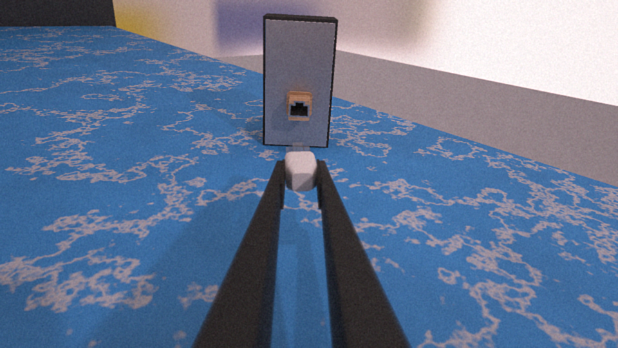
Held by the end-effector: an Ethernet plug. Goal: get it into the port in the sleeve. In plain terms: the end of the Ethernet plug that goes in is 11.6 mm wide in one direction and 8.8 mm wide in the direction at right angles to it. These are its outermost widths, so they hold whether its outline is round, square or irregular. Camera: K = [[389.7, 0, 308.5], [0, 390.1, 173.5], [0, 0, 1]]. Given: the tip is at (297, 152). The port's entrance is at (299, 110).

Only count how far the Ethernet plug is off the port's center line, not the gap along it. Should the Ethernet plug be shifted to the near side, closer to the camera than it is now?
No
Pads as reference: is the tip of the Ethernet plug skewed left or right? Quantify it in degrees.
4 degrees left
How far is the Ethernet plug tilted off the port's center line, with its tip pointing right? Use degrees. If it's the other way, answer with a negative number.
-4
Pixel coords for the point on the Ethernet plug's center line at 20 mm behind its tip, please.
(300, 169)
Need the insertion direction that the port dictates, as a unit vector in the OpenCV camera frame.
[-0.02, -0.43, 0.90]
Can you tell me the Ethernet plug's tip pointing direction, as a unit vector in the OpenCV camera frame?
[-0.09, -0.43, 0.90]
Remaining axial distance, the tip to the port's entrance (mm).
84.1 mm
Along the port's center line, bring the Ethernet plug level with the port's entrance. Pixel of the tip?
(298, 106)
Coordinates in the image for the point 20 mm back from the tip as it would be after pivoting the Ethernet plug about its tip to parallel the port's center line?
(297, 169)
